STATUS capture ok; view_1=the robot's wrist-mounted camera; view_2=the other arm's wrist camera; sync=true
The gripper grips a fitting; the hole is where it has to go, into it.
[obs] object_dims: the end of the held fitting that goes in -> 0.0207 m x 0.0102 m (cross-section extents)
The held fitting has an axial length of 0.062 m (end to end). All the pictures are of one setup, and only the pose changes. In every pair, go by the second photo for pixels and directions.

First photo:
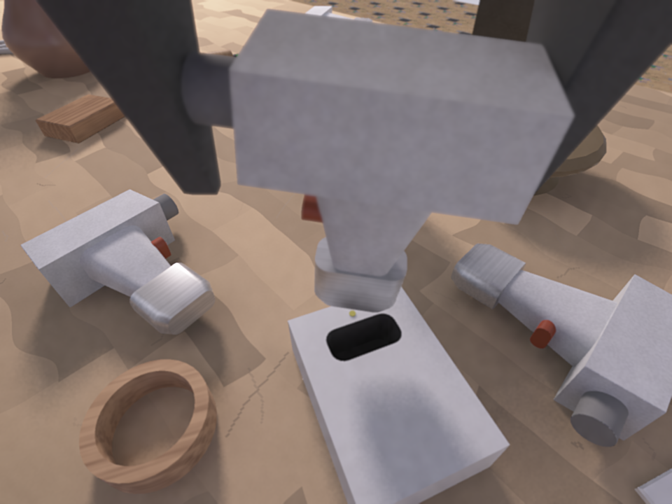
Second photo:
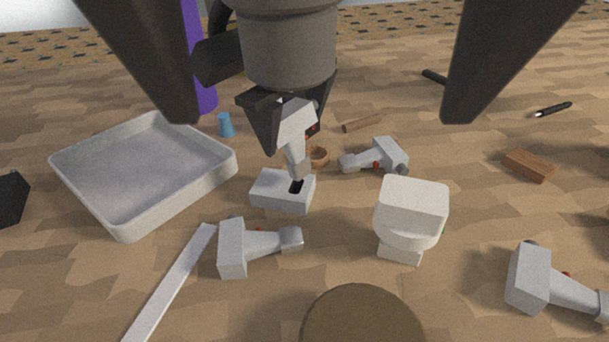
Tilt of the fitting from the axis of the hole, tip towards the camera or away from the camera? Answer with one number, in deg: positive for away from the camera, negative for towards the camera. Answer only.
-2
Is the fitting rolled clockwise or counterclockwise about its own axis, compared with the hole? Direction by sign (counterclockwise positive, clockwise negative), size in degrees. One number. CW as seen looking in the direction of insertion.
-29
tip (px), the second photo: (301, 175)
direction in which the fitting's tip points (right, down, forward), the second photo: [0.20, 0.77, 0.61]

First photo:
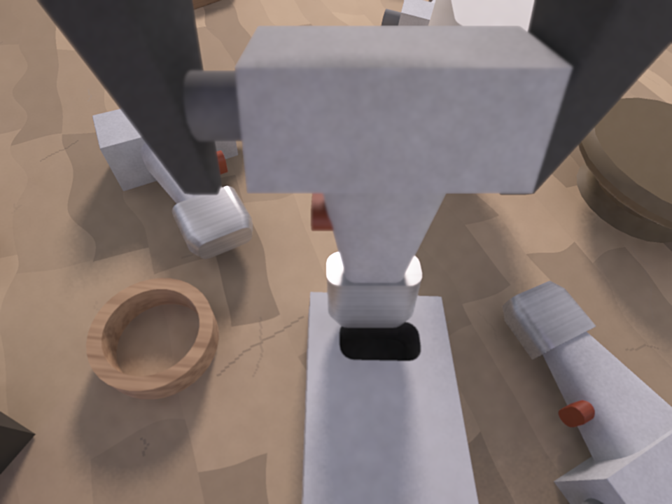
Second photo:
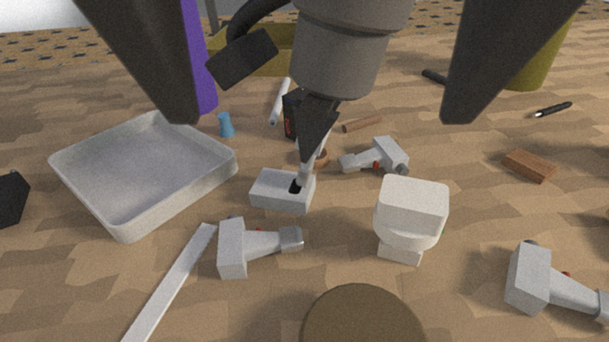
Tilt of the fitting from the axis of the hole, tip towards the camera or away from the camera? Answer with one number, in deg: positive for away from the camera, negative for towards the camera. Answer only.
-2
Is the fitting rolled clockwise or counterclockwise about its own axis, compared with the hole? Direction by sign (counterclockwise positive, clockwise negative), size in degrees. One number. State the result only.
-1
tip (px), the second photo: (302, 180)
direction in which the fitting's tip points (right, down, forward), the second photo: [-0.19, 0.77, 0.60]

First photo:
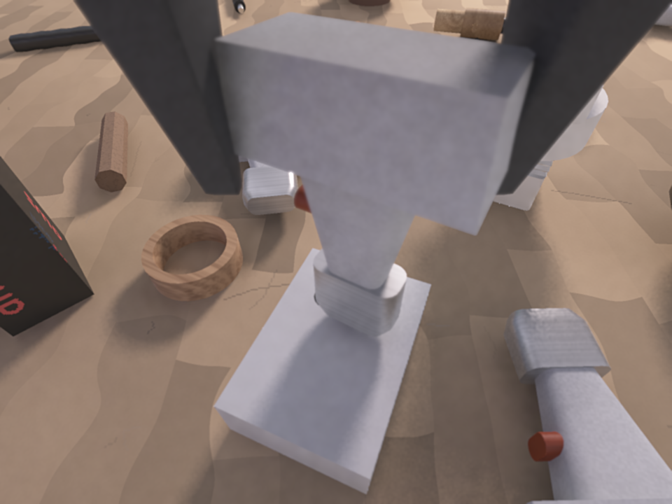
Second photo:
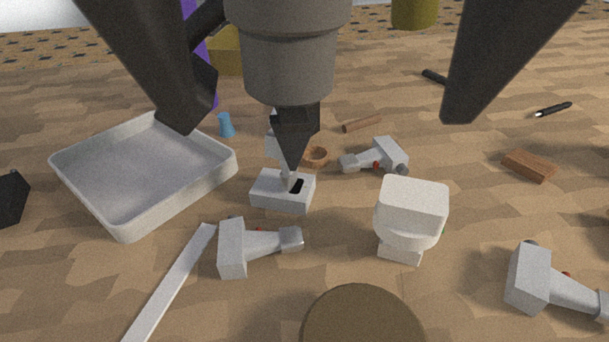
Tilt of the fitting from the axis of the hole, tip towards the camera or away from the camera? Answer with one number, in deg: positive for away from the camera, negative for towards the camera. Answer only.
0
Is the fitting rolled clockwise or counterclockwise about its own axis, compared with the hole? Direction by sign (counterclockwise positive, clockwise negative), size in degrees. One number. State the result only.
-7
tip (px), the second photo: (289, 184)
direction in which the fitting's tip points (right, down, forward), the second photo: [-0.02, 0.76, 0.65]

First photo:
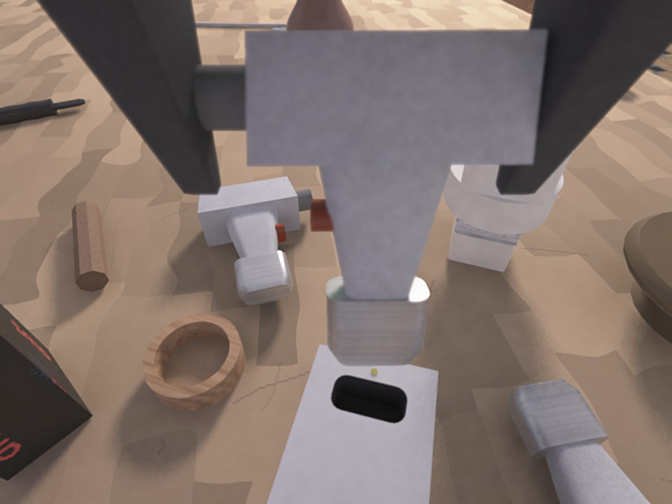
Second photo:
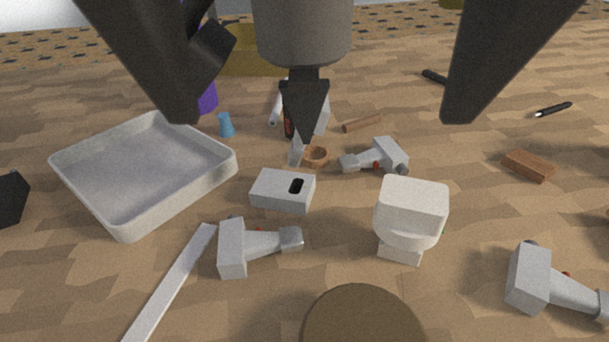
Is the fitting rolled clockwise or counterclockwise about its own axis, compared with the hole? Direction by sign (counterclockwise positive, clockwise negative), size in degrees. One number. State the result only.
15
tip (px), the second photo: (292, 161)
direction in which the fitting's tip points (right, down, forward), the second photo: [-0.30, 0.73, 0.62]
